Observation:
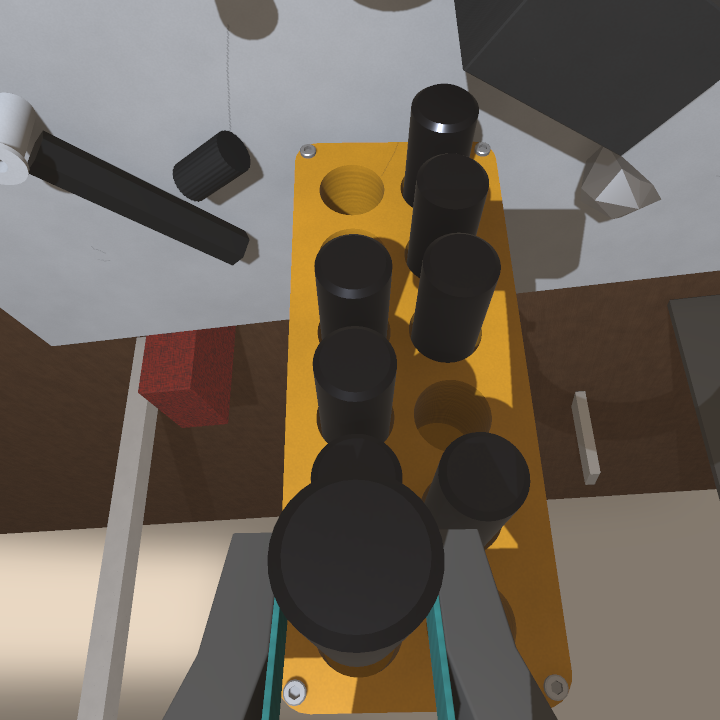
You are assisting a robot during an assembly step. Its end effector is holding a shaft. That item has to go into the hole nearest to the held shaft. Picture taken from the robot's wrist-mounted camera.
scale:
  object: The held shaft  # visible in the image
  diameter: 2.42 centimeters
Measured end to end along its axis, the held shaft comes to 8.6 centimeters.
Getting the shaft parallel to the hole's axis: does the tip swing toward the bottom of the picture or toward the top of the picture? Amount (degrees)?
0 deg
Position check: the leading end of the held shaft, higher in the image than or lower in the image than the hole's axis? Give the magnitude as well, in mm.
1 mm higher
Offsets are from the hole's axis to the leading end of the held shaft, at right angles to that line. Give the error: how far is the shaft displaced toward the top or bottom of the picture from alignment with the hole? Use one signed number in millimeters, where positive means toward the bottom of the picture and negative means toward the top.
-1 mm
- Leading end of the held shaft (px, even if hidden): (356, 614)
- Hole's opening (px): (358, 627)
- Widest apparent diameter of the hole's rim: 97 px
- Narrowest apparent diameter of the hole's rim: 90 px
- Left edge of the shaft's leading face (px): (317, 614)
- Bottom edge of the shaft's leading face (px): (356, 658)
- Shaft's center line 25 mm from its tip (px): (356, 603)
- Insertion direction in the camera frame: [0.00, 0.45, 0.89]
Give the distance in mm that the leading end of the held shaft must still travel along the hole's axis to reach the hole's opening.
Unclear when looking along the axis: roughly 28 to 50 mm. A side view would help.
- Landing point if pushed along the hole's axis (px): (357, 624)
